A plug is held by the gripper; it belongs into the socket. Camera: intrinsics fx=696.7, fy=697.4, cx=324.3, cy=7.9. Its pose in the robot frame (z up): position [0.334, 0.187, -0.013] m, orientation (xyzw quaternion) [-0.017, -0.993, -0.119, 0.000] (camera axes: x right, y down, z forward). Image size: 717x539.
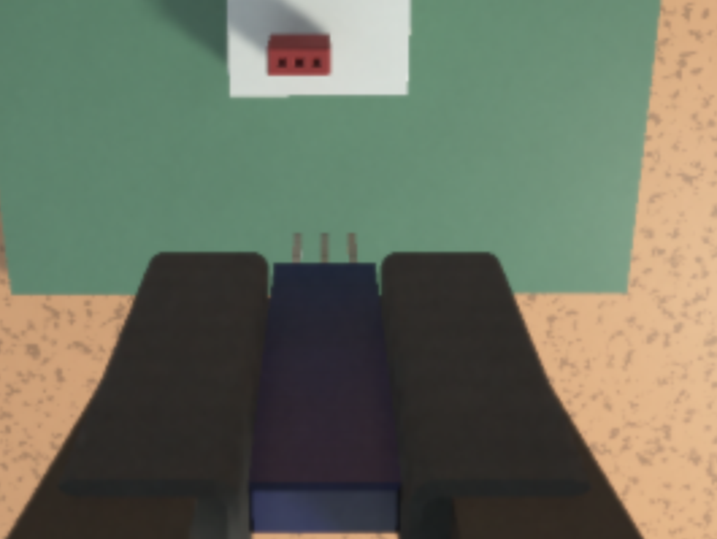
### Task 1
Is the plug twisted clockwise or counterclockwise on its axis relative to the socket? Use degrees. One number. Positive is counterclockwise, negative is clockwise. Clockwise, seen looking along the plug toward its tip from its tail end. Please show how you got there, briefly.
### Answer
Across its tip, its midline runs from (293, 236) to (355, 236)
Matched to the socket, that would run from (293, 236) to (355, 236)
So it's rolled about 0°
=> 0
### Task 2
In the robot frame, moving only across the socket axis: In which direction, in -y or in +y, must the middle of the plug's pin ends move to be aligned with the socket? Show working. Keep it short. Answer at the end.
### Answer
Move right ≈ -3.9 mm, along [-1.00, 0.08, 0.00]
Move away from the camera ≈ -5.1 mm, along [0.08, 1.00, 0.00]
y: -3.9 × 0.08 + -5.1 × 1.0 = -5.4 mm
=> -y
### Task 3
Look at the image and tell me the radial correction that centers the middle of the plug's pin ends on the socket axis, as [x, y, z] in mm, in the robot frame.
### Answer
[3.4, -5.4, 0.0]
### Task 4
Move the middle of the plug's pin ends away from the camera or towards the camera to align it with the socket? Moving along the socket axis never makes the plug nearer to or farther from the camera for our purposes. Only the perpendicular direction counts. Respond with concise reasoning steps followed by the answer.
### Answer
Tip at (324, 236), socket at (298, 62)
Gap along the axis ≈ 36.9 mm
Pushed straight in, it lands at (323, 96)
Its miss has a component of 33.6 px away from the camera
Scale that way ≈ 6.52 px/mm
Offset = 33.6 / 6.52 = 5.2 mm
=> towards
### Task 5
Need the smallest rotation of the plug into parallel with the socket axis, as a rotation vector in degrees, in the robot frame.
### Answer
[0, 0, 0]
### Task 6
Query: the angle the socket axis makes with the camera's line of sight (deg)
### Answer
18 deg
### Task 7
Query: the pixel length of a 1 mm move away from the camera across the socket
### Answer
6.6
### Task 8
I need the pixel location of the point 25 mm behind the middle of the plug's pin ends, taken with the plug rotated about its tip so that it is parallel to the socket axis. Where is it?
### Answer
(326, 468)
